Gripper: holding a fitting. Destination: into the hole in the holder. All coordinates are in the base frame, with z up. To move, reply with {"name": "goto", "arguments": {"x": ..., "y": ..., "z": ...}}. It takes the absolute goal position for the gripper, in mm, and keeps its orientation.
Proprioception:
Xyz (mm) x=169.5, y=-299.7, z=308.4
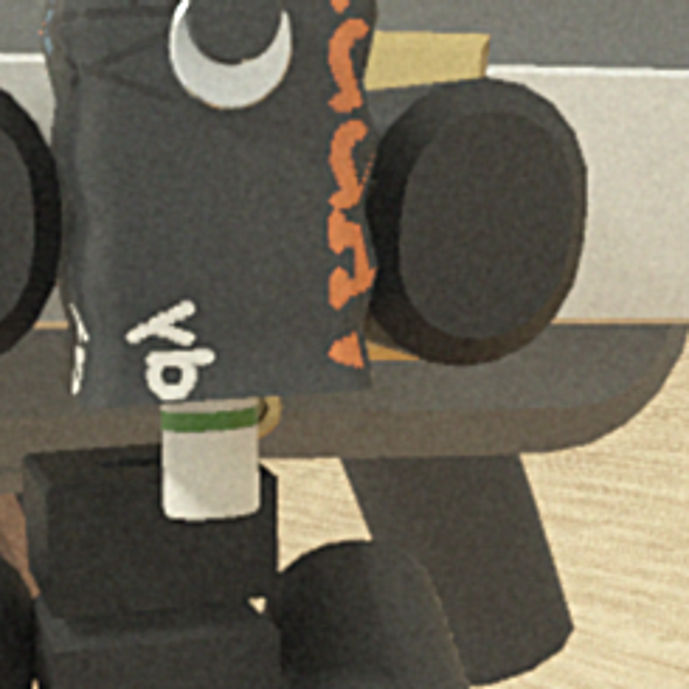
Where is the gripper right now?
x=169.5, y=-299.7, z=308.4
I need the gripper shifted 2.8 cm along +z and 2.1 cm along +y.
{"name": "goto", "arguments": {"x": 169.5, "y": -278.7, "z": 336.4}}
